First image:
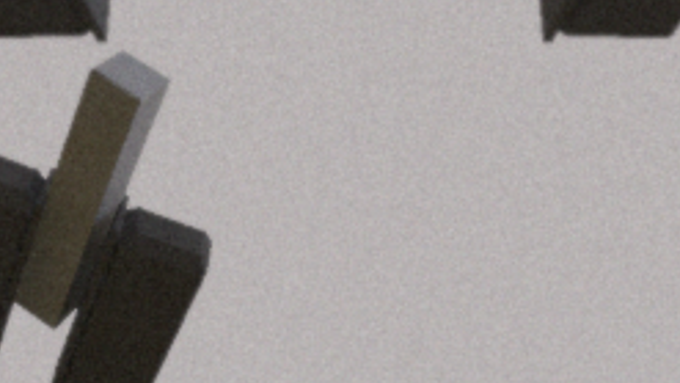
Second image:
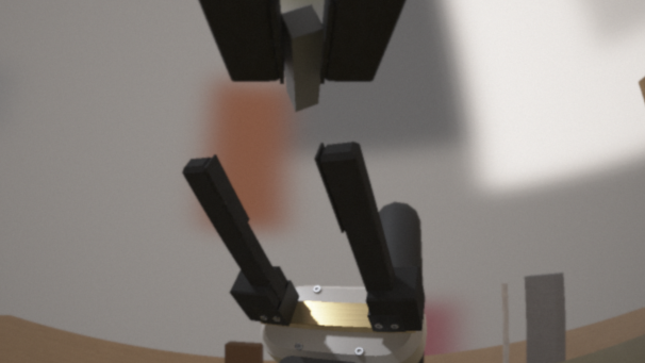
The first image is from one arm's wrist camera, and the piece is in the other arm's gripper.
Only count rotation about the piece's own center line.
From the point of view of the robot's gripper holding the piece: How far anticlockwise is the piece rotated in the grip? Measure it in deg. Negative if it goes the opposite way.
+22
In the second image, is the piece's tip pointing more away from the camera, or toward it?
away
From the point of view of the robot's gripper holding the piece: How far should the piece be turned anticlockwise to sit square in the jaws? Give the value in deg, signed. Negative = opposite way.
-22
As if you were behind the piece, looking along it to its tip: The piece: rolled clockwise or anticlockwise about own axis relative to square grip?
anticlockwise
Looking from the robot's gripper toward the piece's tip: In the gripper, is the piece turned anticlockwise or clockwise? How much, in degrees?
22 degrees anticlockwise
